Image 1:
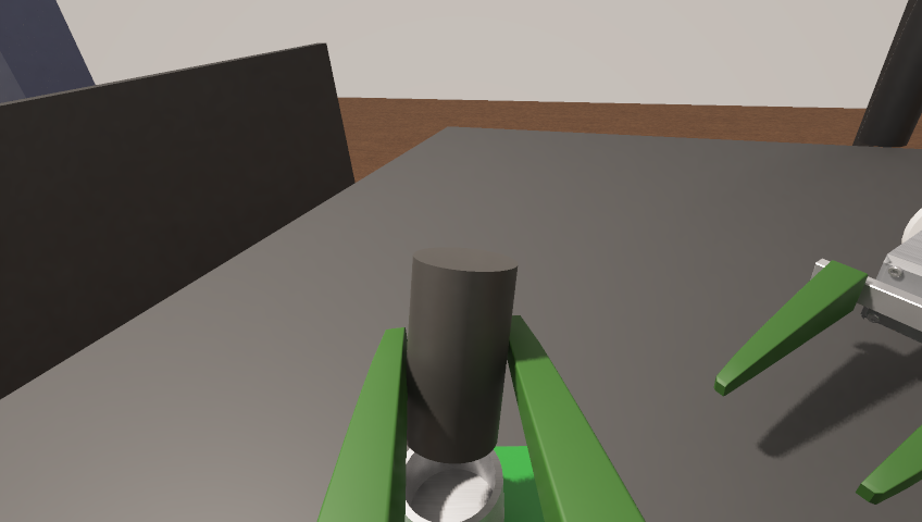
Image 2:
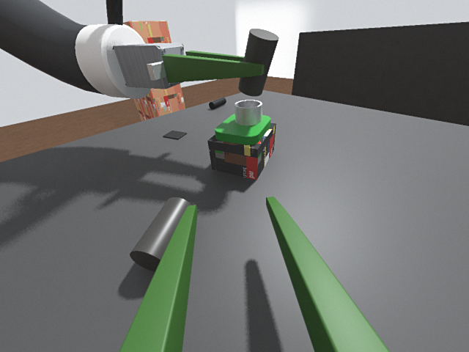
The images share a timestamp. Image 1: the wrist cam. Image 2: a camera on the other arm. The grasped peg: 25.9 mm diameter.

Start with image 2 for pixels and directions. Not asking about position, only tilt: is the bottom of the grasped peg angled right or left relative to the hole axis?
Left

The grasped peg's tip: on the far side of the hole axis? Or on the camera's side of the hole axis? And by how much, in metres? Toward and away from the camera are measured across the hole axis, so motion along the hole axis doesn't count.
Camera's side, 0.003 m

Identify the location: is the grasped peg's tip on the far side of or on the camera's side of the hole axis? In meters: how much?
Camera's side, 0.003 m

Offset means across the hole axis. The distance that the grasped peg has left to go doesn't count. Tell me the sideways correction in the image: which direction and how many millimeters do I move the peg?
Left, 2 mm

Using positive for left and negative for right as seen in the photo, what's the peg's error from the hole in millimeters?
-2 mm

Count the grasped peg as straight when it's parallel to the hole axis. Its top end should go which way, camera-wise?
Away from the camera.

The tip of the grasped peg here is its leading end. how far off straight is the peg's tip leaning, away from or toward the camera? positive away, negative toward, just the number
+14.9°

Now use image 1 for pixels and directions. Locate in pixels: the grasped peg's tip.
[450, 431]

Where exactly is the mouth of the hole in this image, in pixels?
[448, 476]

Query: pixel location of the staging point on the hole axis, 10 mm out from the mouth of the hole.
[445, 453]

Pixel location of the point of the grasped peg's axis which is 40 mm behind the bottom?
[462, 290]

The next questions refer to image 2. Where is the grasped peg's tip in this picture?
[250, 89]

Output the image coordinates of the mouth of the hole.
[248, 103]

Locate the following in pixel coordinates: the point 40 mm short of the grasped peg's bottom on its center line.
[261, 45]

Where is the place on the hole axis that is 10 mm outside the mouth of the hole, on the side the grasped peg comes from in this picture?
[248, 94]

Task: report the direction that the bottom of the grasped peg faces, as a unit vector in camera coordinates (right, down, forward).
[-0.18, 0.59, 0.78]

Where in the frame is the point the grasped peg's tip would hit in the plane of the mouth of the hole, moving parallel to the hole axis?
[250, 104]

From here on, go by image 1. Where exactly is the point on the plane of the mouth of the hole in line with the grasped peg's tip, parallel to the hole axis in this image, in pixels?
[454, 466]

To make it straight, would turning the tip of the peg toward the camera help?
No

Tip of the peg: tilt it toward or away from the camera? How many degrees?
Away, 17.1°
